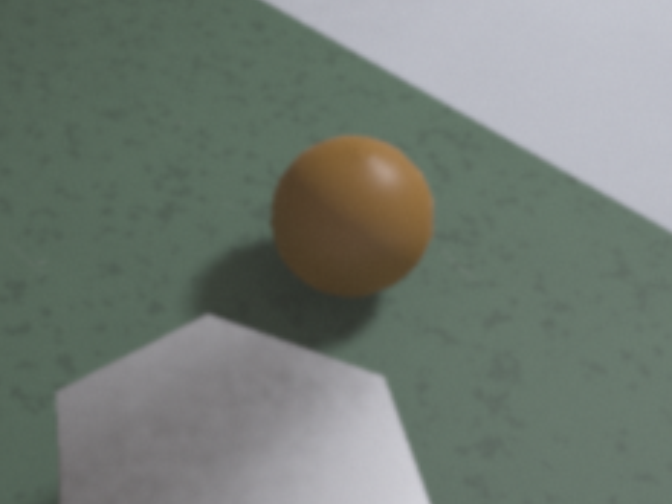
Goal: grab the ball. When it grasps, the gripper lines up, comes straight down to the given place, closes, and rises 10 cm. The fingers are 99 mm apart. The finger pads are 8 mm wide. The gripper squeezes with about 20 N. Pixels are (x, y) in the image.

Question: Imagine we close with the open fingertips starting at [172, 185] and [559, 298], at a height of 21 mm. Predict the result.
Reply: It's held firmly, and lifts cleanly.
